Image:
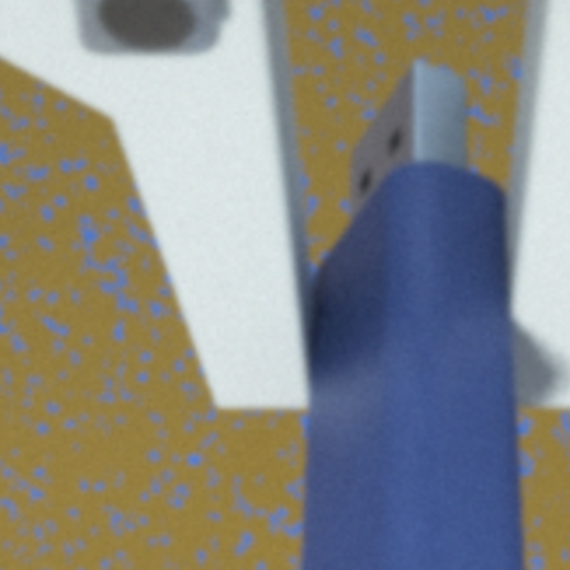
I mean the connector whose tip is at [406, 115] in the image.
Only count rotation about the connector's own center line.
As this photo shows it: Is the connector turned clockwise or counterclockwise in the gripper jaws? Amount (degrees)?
Clockwise, 26°
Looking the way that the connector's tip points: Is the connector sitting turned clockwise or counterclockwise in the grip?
Clockwise
